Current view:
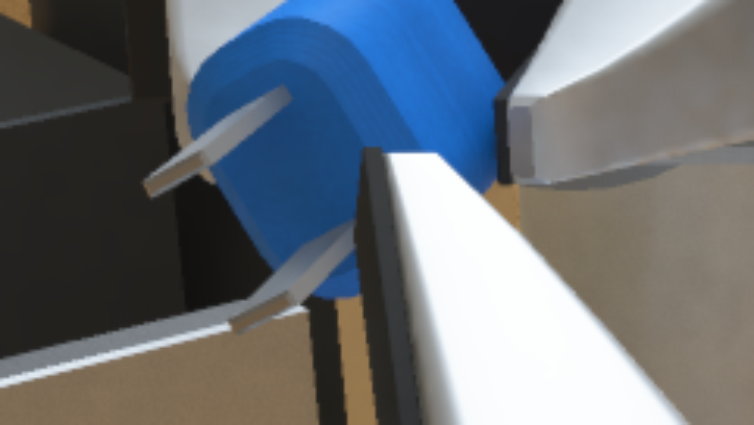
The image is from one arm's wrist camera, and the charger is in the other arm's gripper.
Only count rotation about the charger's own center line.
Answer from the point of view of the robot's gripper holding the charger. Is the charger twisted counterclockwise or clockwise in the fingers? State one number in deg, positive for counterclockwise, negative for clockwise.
-28
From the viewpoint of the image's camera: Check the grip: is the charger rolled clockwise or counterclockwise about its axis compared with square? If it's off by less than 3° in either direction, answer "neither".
Counterclockwise
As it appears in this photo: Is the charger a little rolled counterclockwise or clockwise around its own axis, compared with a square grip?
Counterclockwise
